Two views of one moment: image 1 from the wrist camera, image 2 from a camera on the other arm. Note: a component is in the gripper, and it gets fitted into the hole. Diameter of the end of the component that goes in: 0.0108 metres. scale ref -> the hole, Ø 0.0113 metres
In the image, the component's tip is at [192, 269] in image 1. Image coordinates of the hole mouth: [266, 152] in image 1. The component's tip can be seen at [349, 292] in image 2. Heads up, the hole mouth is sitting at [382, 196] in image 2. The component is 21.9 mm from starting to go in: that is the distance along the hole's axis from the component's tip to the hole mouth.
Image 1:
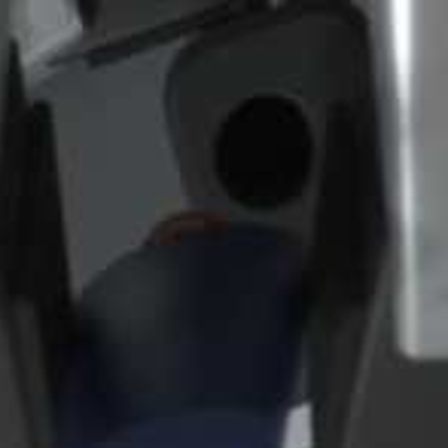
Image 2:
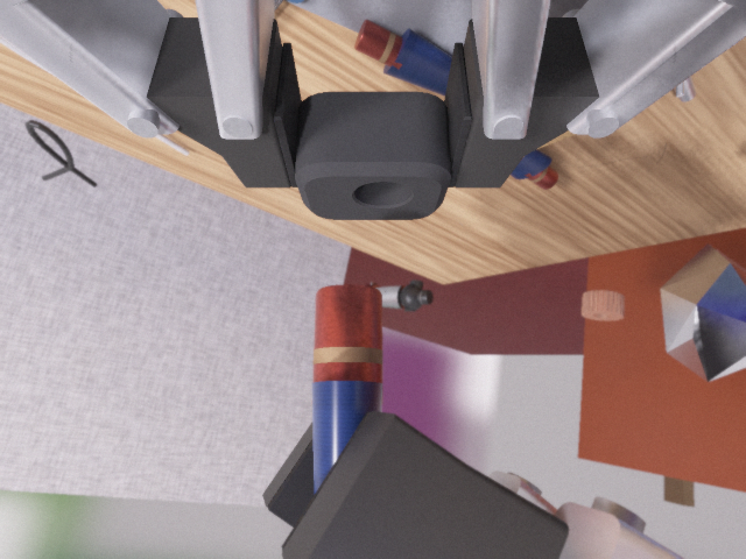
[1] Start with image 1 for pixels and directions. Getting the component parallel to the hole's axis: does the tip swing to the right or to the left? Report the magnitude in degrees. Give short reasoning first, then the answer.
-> Tip at [192, 269]
50 mm back along its center line: [178, 411]
If it were straight, that would be at [187, 409]
The difference has a component of 9.7 px to the left
At about 16.38 px/mm, that's 9.7 / 16.38 = 0.6 mm
Its back end leans asin(0.6 / 50) = 1° that way, so its tip points to the right
Answer: 1° left
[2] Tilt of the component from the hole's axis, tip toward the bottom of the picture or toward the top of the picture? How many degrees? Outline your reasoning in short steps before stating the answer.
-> Tip at [192, 269]
50 mm back along its center line: [178, 411]
If it were straight, that would be at [187, 409]
The difference has a component of 1.7 px toward the bottom of the picture
At about 16.51 px/mm, that's 1.7 / 16.51 = 0.1 mm
Its back end leans asin(0.1 / 50) = 0° that way
Answer: 0°
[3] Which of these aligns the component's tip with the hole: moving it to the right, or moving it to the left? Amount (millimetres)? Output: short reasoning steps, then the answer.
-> Tip at [192, 269], hole at [266, 152]
Gap along the axis ≈ 21.9 mm
Pushed straight in, it lands at [193, 236]
Its miss has a component of 71.8 px to the left
Scale that way ≈ 8.96 px/mm
Offset = 71.8 / 8.96 = 8.0 mm
Answer: 8.0 mm right
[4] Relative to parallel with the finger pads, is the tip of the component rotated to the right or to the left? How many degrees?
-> 1° right
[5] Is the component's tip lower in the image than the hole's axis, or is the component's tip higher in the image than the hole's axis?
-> lower
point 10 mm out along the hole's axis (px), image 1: [271, 160]
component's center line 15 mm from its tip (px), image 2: [347, 386]
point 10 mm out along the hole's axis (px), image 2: [383, 244]
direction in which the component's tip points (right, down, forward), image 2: [0.00, -0.96, 0.27]
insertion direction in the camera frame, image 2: [0.00, -0.97, 0.26]
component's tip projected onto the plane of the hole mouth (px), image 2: [350, 170]
